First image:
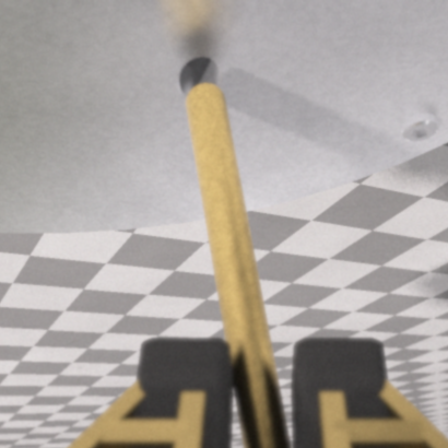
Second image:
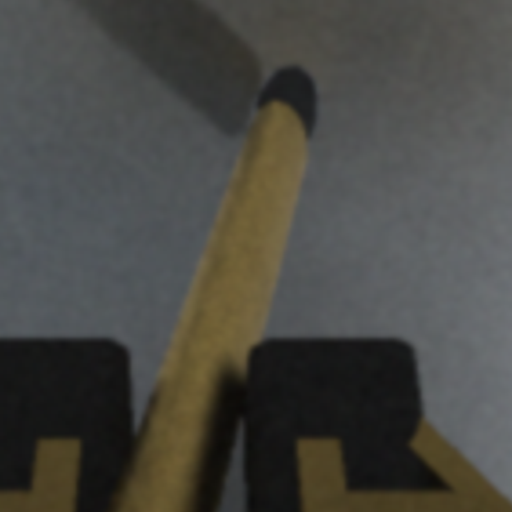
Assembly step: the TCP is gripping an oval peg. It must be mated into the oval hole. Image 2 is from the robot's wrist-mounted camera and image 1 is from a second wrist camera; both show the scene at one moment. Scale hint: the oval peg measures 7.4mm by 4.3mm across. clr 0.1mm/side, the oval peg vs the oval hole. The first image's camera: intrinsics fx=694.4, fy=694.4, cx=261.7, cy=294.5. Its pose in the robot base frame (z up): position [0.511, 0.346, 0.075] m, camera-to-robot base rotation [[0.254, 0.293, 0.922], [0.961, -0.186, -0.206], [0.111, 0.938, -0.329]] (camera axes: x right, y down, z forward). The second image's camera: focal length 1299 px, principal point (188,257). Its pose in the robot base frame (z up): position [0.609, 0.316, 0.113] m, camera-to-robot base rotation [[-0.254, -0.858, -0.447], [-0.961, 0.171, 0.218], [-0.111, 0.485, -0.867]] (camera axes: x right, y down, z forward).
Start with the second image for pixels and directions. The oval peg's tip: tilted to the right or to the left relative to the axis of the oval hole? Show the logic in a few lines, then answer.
Tip at (275,152)
30 mm back along its center line: (204,383)
If it were straight, that would be at (244,400)
The difference has a component of 41.5 px to the left
At about 19.99 px/mm, that's 41.5 / 19.99 = 2.1 mm
Its back end leans asin(2.1 / 30) = 4° that way, so its tip points to the right
So: right
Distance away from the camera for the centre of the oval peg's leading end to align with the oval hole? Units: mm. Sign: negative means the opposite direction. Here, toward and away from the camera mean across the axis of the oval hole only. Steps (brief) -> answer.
The second image: tip at (275,152), oval hole at (285,116)
The first image: tip at (205,103), oval hole at (199,80)
Let g be the gap along the axis, d the offset away from the second image's camera, and s the offset to the right in the second image
s ≈ -0.3 mm
In the second image it looks 2.5 mm out along the axis: 0.39 g + 0.92 d = 2.5
In the first image it looks 2.4 mm out along the axis: 0.8 g - 0.6 d - 0.03 s = 2.4
Solving: g = 3.8 mm, d = 1.1 mm
So: -1.1
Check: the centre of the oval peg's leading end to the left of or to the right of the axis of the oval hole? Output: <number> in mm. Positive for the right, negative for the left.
-0.3
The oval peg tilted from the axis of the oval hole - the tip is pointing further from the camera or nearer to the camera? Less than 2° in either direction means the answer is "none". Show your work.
If it were straight, the oval peg would be seen about 25° from end-on
It's seen about 24° from end-on
Its back end leans 25 - 24 = 1° nearer to the camera, so its tip points further from the camera
So: none
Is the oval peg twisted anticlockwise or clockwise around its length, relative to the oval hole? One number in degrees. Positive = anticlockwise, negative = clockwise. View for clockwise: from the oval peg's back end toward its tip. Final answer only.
+9
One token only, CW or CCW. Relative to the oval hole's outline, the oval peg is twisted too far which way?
CCW
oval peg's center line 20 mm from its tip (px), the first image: (236,275)
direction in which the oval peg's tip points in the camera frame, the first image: [-0.18, -0.94, 0.30]
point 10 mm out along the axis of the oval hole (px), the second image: (278,176)
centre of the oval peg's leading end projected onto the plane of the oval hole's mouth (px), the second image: (278,130)
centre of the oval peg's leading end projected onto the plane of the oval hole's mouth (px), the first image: (202,74)
